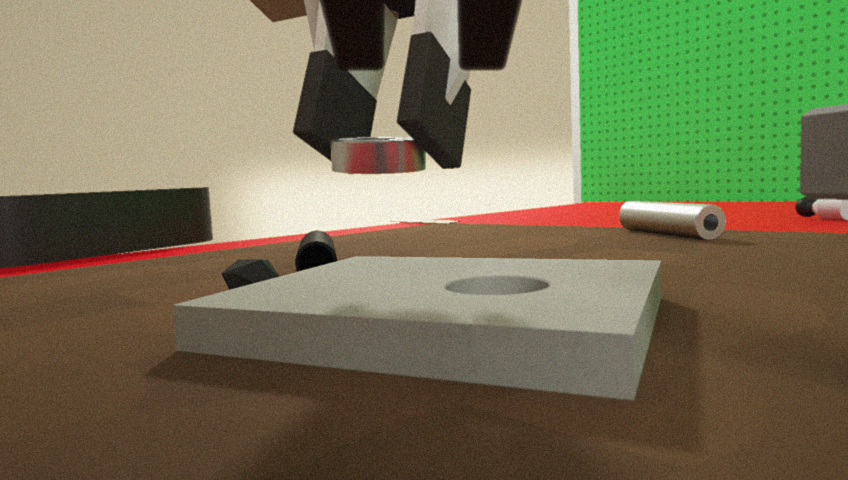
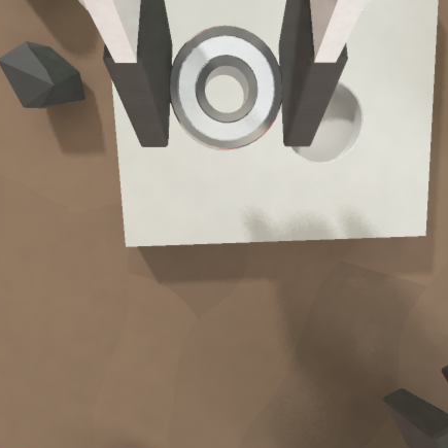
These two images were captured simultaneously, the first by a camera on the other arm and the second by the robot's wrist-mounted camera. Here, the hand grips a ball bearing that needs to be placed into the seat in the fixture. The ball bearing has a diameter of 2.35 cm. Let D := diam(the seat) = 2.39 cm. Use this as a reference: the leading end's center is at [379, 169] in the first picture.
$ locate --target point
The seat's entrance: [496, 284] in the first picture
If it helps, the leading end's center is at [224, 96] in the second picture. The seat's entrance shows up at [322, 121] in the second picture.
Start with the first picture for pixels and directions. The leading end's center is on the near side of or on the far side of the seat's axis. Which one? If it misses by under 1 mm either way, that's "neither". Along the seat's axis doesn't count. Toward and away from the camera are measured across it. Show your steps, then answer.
The first picture: leading end at [379, 169], seat at [496, 284]
The second picture: leading end at [224, 96], seat at [322, 121]
Let g be the gap along the axis, d the offset away from the first picture's camera, and s the offset to the right in the first picture
s ≈ -26.9 mm
In the first picture it looks 29.3 mm out along the axis: 0.98 g + 0.18 d + 0.02 s = 29.3
In the second picture it looks -17.5 mm across the axis (down is positive): -0.98 d + 0.17 s = -17.5
Solving: g = 28.0 mm, d = 13.2 mm
Final answer: Far side
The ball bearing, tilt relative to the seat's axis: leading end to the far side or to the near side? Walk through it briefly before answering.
Leading end at [379, 169]
10 mm back along its center line: [378, 128]
If it were straight, that would be at [376, 128]
The difference has a component of 0.6 px to the near side
At about 0.52 px/mm, that's 0.6 / 0.52 = 1.2 mm
Its tail end leans asin(1.2 / 10) = 7° that way, so its leading end points to the far side
Final answer: Far side
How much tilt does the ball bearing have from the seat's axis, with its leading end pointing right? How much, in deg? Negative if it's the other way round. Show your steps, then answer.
Leading end at [379, 169]
10 mm back along its center line: [378, 128]
If it were straight, that would be at [376, 128]
The difference has a component of 1.6 px right
At about 4.05 px/mm, that's 1.6 / 4.05 = 0.4 mm
Its tail end leans asin(0.4 / 10) = 2° that way, so its leading end points left
Final answer: -2
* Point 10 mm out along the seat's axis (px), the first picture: [495, 241]
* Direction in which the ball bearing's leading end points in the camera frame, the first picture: [0.01, 0.98, 0.21]
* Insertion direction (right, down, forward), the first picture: [0.05, 0.99, 0.10]
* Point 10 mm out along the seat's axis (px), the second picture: [332, 114]
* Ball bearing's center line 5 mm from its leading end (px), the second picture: [225, 92]
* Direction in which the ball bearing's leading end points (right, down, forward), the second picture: [-0.09, -0.23, 0.97]
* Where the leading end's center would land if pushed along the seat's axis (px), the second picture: [224, 121]
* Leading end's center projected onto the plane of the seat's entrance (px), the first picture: [385, 279]
